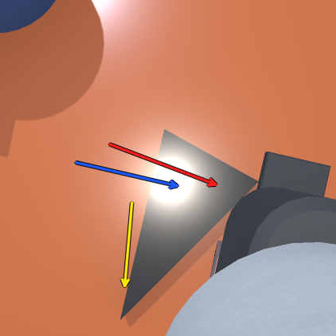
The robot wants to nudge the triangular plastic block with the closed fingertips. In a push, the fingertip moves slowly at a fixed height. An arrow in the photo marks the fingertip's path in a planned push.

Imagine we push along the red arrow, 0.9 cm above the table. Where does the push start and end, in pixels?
From (109, 144) to (215, 184)

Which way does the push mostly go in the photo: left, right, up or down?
right

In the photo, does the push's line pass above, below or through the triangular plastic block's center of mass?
Above it

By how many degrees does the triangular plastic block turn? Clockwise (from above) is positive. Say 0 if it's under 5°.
42
